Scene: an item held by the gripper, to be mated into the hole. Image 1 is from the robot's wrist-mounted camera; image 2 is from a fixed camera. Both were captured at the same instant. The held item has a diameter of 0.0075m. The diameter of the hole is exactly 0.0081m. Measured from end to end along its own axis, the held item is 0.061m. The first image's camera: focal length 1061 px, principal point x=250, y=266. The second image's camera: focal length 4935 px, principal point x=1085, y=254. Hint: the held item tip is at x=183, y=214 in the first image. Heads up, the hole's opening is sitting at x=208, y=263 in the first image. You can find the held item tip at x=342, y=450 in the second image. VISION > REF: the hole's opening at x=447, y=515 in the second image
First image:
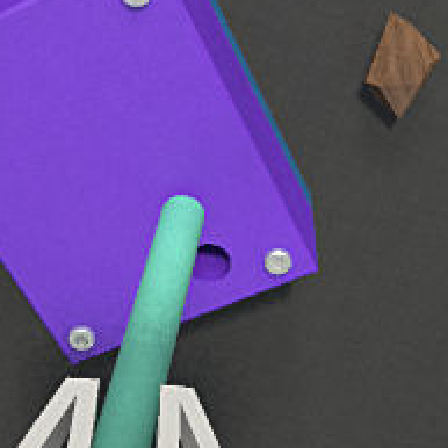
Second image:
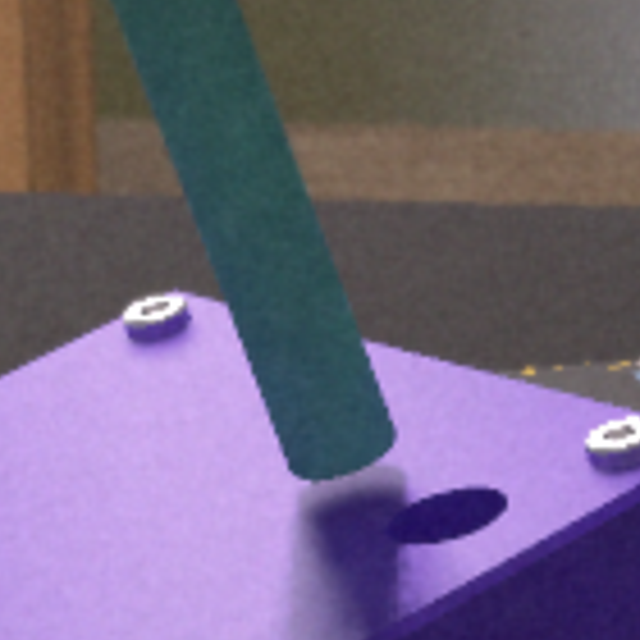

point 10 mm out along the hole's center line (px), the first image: x=206, y=293
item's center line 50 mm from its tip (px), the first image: x=130, y=412
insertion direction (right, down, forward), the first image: [0.00, -0.53, 0.85]
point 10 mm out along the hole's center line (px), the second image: x=409, y=376
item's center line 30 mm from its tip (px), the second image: x=193, y=52
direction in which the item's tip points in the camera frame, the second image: [0.25, 0.86, 0.44]
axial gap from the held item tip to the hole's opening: 2 mm
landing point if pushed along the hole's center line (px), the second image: x=350, y=477
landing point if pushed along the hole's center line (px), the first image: x=183, y=208
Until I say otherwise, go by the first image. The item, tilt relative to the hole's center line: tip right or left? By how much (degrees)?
right, 4 degrees
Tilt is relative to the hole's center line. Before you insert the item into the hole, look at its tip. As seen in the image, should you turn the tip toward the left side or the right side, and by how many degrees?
The left side, 4 degrees
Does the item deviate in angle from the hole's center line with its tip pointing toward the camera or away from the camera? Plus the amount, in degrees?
toward, 3 degrees
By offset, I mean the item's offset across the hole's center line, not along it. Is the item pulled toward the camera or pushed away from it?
pulled
